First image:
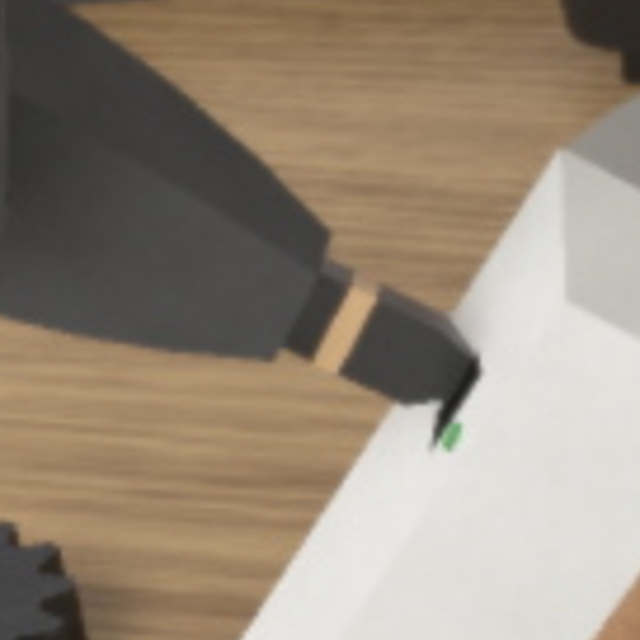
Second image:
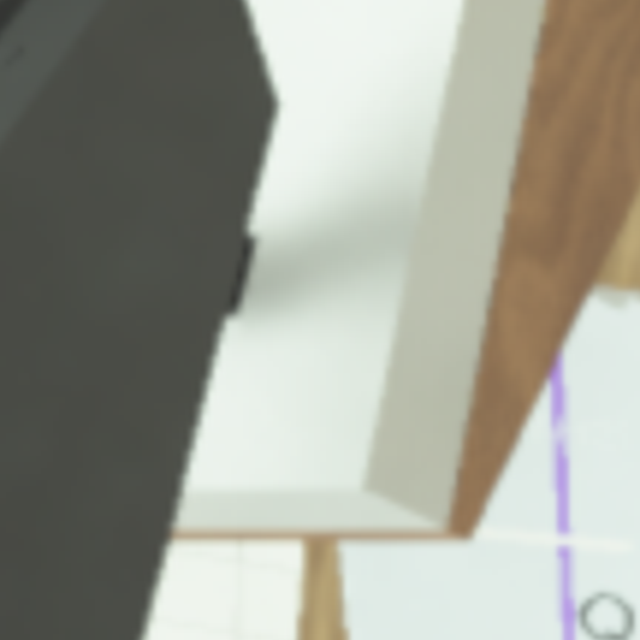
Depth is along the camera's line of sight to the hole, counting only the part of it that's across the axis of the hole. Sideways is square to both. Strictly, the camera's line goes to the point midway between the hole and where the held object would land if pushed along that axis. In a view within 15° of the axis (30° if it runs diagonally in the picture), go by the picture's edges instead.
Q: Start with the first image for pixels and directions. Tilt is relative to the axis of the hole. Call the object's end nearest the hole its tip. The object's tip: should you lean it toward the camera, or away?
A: away

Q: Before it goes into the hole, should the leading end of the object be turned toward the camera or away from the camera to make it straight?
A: away

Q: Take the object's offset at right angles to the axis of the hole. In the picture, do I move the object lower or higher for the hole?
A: Move it lower in the picture.
